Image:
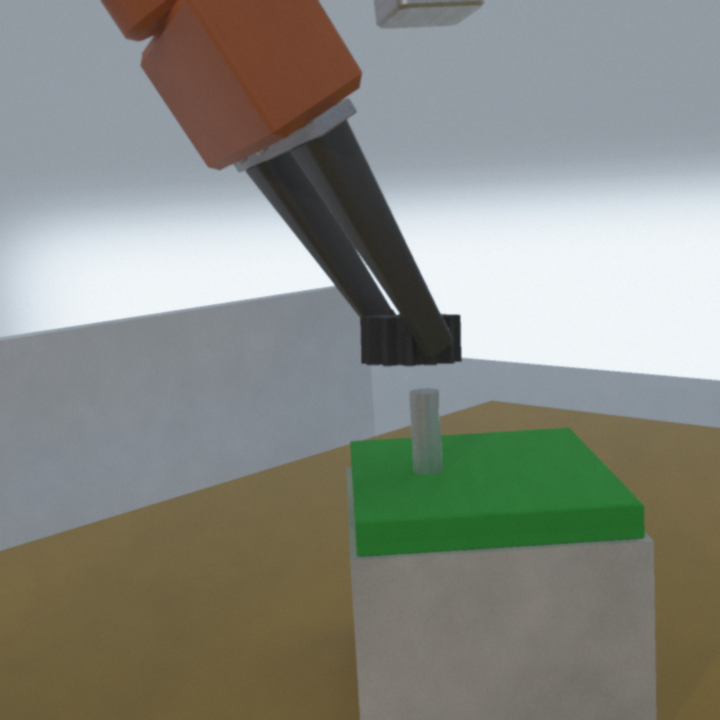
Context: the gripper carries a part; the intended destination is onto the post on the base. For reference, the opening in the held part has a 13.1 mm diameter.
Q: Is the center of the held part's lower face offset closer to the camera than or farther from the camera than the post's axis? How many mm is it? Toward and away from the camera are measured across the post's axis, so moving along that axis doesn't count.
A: Closer, 0.9 mm
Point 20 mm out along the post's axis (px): (421, 344)
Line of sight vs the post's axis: 79°

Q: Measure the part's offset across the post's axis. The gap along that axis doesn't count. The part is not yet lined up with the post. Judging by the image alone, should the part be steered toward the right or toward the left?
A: Toward the right

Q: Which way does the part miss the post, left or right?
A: left
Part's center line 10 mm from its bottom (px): (411, 338)
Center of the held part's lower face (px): (411, 362)

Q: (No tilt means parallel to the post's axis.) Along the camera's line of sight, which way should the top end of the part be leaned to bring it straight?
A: Toward the camera
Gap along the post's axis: 12.9 mm
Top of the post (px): (424, 391)

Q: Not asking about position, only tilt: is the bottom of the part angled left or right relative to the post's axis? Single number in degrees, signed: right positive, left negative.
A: -2

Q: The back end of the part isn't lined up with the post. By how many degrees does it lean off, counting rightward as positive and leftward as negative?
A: +2°
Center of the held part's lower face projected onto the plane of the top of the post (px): (413, 392)
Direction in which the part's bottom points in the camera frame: [0.03, 1.00, 0.08]
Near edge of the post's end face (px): (424, 394)
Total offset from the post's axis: 4.7 mm
